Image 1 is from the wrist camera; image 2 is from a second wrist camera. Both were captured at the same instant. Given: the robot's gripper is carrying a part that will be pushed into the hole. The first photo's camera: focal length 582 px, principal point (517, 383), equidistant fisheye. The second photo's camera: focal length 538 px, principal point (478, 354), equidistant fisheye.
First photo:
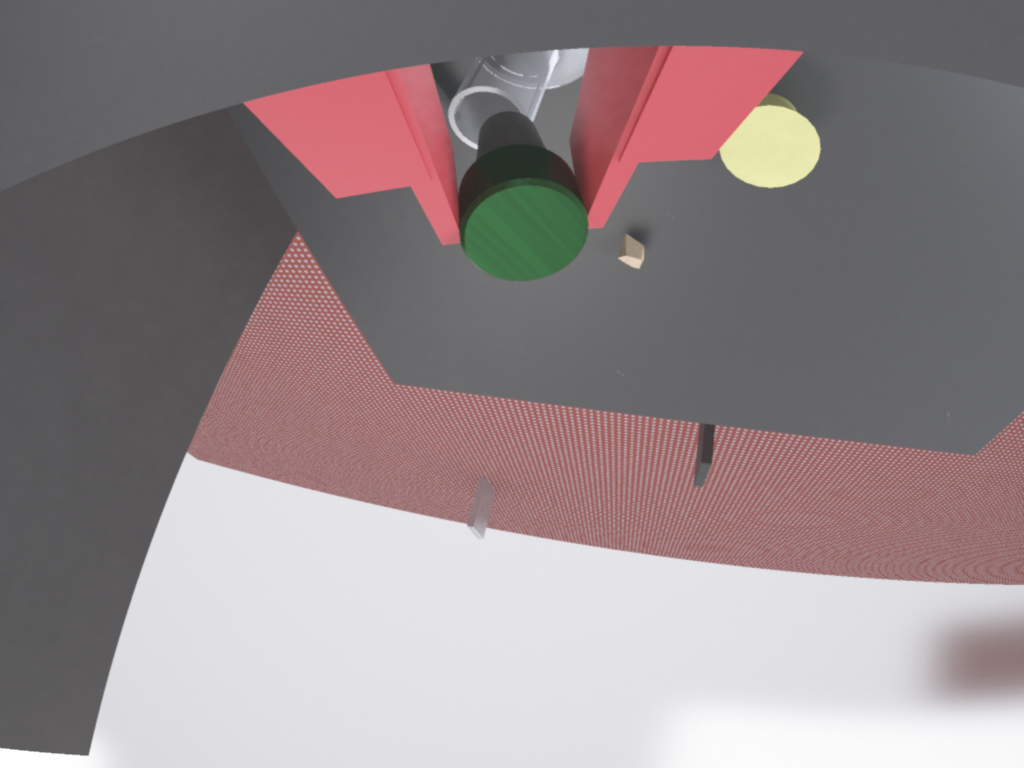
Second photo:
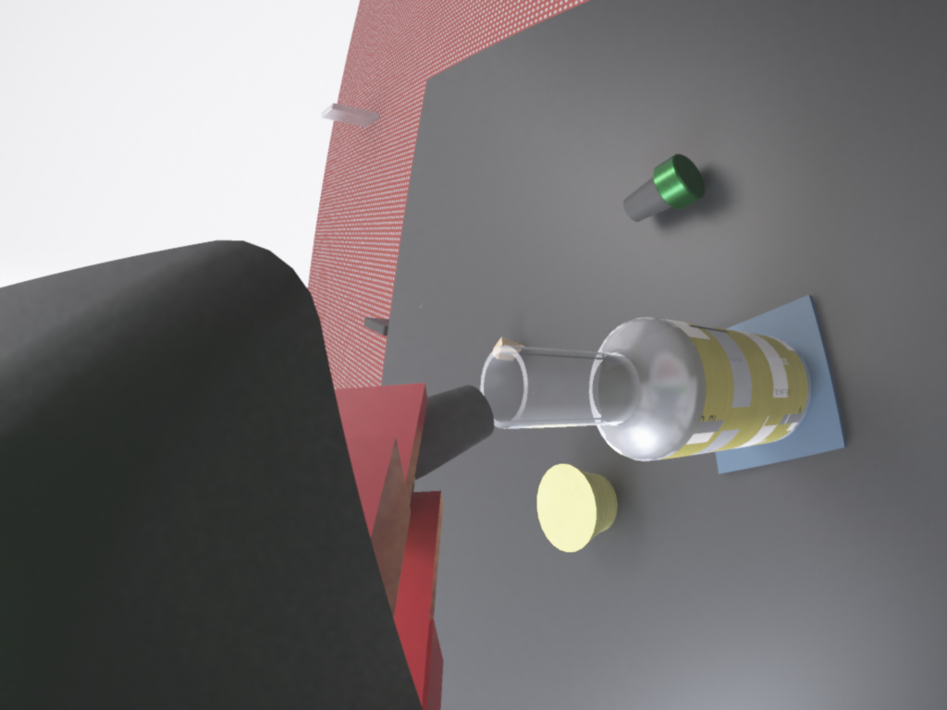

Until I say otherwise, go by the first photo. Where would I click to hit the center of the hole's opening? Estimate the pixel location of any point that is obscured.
(488, 120)
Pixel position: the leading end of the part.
(507, 137)
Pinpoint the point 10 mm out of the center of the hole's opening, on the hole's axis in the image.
(478, 143)
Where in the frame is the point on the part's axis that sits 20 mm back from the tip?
(515, 177)
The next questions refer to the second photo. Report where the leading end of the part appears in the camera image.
(476, 411)
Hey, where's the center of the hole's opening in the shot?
(502, 387)
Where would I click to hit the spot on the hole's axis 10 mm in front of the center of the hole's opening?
(470, 386)
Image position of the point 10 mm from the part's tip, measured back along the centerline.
(444, 425)
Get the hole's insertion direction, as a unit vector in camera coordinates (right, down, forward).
[0.85, 0.05, 0.53]
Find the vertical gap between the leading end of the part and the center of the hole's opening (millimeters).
6.7
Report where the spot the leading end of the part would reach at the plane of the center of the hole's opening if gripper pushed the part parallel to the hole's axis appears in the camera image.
(497, 411)
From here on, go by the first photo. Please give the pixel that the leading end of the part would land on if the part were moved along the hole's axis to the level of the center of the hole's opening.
(514, 122)
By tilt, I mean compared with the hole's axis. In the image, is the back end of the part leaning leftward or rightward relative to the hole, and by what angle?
Rightward, 14°
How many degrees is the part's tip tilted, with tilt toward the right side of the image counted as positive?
-14°
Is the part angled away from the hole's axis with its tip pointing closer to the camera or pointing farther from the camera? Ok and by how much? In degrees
16° farther
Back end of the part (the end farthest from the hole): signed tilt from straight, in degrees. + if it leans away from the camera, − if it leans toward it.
-16°
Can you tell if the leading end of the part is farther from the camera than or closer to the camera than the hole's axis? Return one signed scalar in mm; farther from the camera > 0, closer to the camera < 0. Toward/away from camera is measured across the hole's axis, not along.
-2.9
